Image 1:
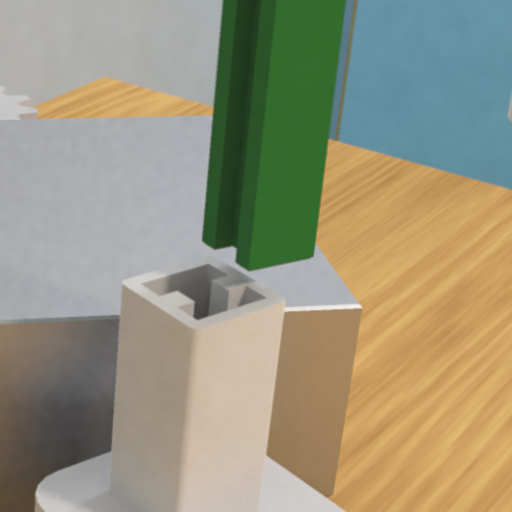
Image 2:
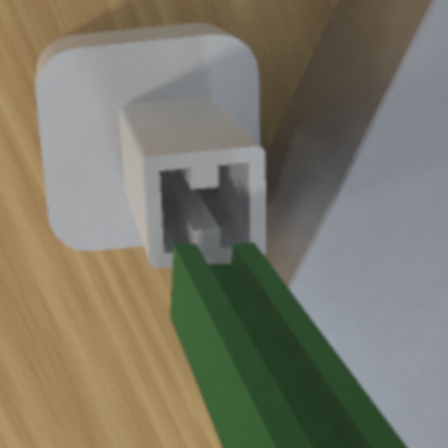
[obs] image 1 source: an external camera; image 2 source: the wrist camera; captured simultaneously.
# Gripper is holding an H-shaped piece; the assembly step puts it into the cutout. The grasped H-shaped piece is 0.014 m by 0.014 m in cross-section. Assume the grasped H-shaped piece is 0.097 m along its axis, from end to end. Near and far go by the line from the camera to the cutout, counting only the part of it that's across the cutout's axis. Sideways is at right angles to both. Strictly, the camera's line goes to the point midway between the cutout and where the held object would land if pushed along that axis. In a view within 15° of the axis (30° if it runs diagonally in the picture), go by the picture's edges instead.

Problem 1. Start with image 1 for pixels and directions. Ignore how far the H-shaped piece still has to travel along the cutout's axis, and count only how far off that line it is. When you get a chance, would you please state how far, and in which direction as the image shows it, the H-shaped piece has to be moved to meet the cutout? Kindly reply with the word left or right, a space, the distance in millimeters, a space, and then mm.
left 8.5 mm
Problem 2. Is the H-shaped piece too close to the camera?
No.
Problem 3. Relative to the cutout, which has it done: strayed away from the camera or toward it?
away
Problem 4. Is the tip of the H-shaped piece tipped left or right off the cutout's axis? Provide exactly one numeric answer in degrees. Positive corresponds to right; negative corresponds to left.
0.3
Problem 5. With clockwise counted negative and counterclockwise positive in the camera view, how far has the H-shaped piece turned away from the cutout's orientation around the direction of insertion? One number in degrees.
-5.6°
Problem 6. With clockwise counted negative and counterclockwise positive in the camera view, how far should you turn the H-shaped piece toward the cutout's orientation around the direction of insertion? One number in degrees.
+5.6°
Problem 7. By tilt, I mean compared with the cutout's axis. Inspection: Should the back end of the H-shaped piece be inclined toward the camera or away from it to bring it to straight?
The back end should be inclined 2.4° toward the camera.
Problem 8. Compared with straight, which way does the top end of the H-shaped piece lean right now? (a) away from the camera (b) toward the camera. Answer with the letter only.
a
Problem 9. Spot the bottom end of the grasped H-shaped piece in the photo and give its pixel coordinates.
[257, 251]
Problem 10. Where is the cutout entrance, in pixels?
[203, 290]
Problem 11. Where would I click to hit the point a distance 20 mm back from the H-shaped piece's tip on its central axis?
[268, 142]
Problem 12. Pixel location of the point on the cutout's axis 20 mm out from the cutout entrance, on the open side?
[213, 183]
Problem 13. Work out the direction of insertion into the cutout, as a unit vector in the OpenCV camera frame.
[-0.04, 0.87, 0.49]
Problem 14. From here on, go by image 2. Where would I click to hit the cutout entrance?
[205, 208]
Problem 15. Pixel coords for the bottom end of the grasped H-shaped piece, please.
[210, 279]
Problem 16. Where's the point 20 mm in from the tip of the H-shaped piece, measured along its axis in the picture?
[241, 334]
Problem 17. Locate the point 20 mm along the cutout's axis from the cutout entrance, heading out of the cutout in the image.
[230, 250]
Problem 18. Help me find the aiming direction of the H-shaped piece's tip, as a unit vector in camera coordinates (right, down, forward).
[-0.04, -0.33, 0.94]
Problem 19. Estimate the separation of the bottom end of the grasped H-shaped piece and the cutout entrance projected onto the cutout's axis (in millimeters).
4.9 mm
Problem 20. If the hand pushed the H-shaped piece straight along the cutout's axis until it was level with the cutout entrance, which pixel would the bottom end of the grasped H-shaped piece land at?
[205, 268]
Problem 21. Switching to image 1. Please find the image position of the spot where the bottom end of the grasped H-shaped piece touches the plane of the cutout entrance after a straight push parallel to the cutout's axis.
[254, 276]
